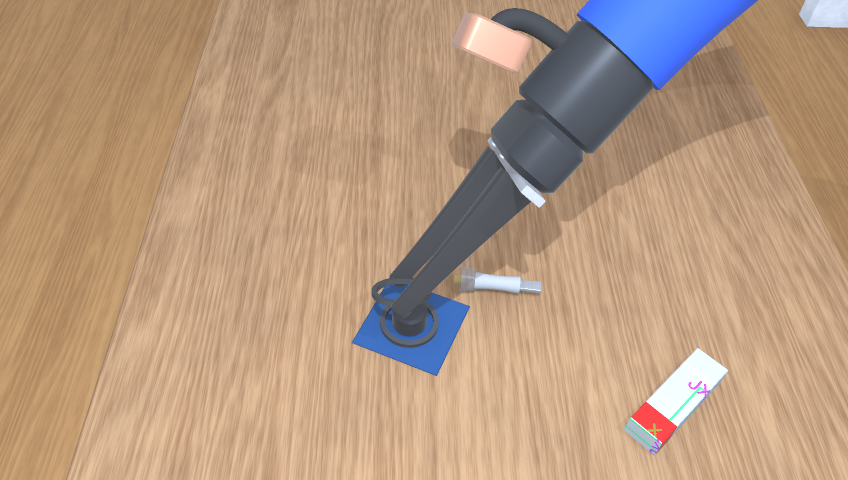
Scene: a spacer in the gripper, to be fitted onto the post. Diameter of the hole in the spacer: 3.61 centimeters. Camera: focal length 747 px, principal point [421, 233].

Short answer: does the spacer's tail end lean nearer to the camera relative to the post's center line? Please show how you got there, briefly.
If it were straight, the spacer would be seen about 37° from end-on
It's seen about 65° from end-on
Its tail end leans 65 - 37 = 28° further from the camera, so its bottom points nearer to the camera
=> No
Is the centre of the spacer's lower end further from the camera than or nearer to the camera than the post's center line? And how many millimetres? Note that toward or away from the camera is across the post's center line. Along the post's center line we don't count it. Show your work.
Bottom at [401, 294], post at [410, 308]
Gap along the axis ≈ 10.8 mm
Pushed straight on, it lands at [401, 303]
Its miss has a component of 4.8 px further from the camera
Scale that way ≈ 1.11 px/mm
Offset = 4.8 / 1.11 = 4.3 mm
=> Further, 4.3 mm
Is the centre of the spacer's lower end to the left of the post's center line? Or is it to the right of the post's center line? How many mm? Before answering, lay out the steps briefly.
Bottom at [401, 294], post at [410, 308]
Gap along the axis ≈ 10.8 mm
Pushed straight on, it lands at [401, 303]
Its miss has a component of 8.6 px to the left
Scale that way ≈ 1.38 px/mm
Offset = 8.6 / 1.38 = 6.2 mm
=> Left, 6.2 mm
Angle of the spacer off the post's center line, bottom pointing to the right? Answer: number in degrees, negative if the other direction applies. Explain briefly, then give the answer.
Bottom at [401, 294]
10 mm back along its center line: [401, 281]
If it were straight, that would be at [402, 285]
The difference has a component of 0.7 px to the left
At about 1.41 px/mm, that's 0.7 / 1.41 = 0.5 mm
Its tail end leans asin(0.5 / 10) = 3° that way, so its bottom points to the right
=> 3
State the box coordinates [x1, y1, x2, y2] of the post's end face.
[395, 296, 424, 320]
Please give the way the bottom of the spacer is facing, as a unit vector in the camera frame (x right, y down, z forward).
[0.00, 0.94, 0.35]
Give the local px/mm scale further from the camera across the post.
1.1
